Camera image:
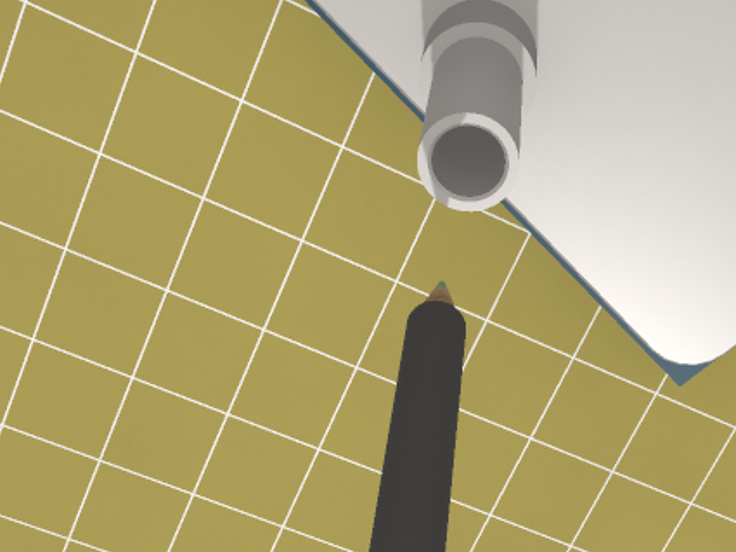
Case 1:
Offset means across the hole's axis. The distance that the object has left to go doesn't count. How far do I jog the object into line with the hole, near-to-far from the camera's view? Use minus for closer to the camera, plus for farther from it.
-14.0 mm
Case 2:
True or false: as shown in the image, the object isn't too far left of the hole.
False
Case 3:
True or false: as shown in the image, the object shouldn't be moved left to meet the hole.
True
